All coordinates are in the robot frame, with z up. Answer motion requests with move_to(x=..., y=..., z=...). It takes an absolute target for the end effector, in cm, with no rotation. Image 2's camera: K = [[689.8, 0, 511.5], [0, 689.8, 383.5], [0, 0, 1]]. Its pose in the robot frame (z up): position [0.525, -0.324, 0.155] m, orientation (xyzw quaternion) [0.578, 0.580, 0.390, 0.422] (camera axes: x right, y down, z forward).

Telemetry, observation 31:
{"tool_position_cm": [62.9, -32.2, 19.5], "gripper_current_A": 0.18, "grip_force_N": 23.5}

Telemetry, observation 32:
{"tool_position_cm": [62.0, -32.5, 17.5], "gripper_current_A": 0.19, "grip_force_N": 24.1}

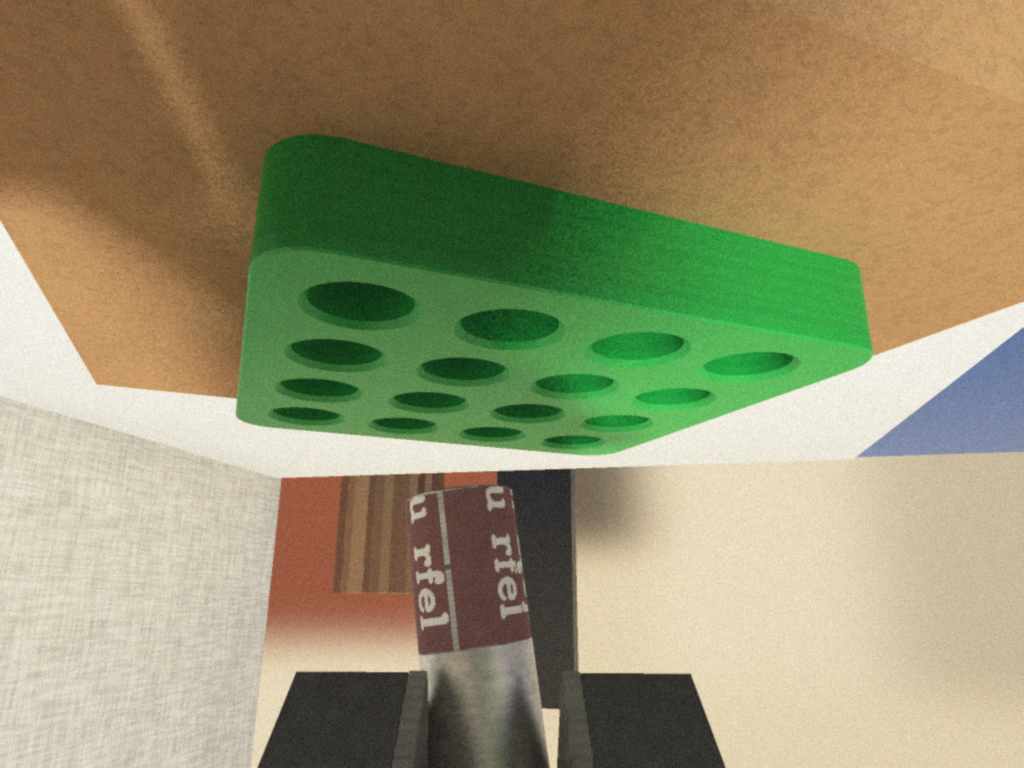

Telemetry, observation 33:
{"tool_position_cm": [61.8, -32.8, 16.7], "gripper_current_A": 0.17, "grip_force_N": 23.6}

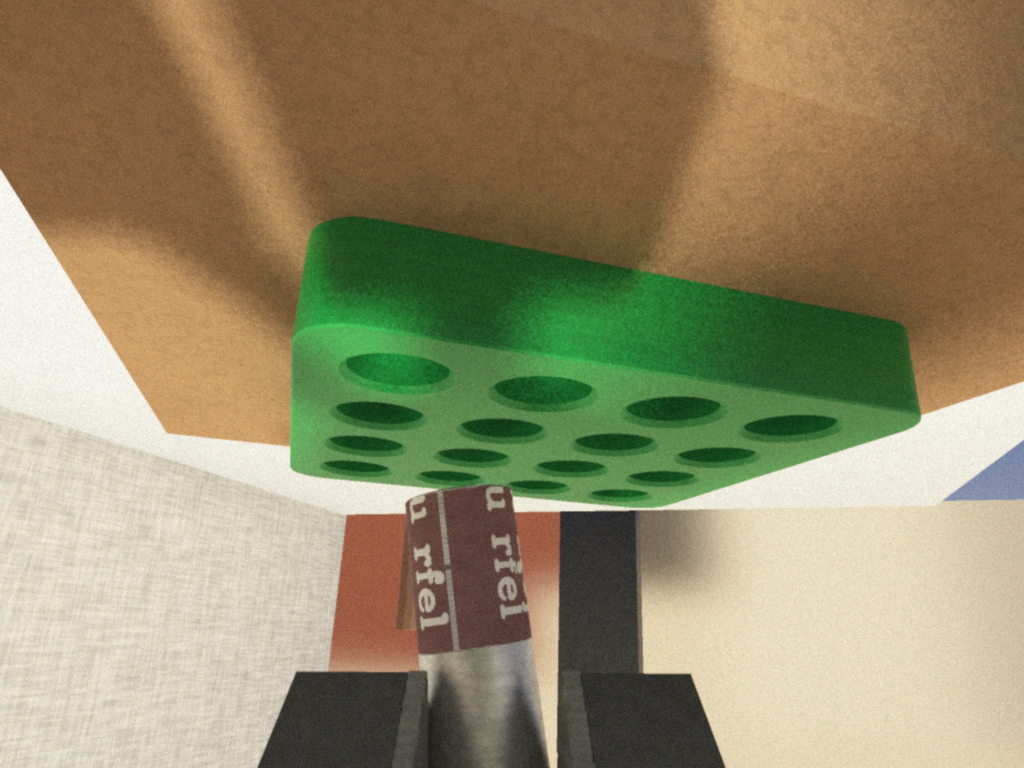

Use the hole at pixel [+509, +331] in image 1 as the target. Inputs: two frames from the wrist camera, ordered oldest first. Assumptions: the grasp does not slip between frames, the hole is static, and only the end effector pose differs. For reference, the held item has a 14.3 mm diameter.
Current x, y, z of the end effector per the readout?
[61.8, -32.8, 16.7]
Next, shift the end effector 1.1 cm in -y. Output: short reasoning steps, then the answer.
Now at [61.8, -32.8, 16.7]
Move by [0.0, -1.1, 0.0]
x: 61.8 + 0.0 = 61.8
y: -32.8 - 1.1 = -33.9
z: 16.7 + 0.0 = 16.7
Answer: move_to(x=61.8, y=-33.9, z=16.7)
